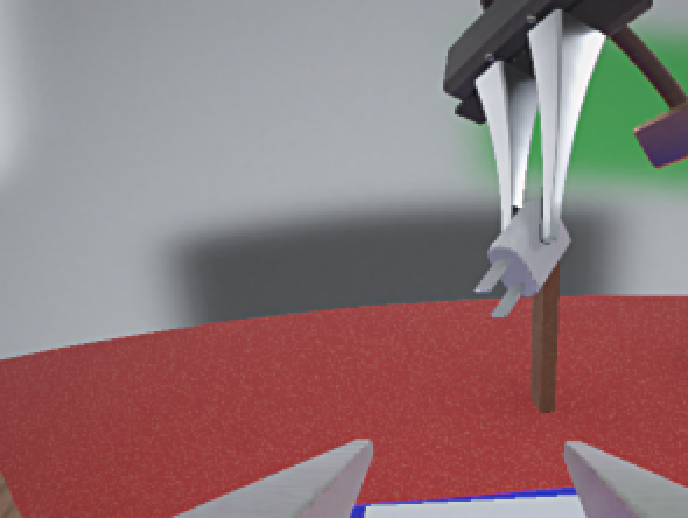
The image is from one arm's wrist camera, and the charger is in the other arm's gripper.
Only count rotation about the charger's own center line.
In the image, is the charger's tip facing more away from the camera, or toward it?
Toward

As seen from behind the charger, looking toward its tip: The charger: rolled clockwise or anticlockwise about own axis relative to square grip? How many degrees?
Anticlockwise, 18.7°

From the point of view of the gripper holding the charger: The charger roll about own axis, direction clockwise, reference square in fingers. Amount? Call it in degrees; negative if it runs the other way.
-18.7
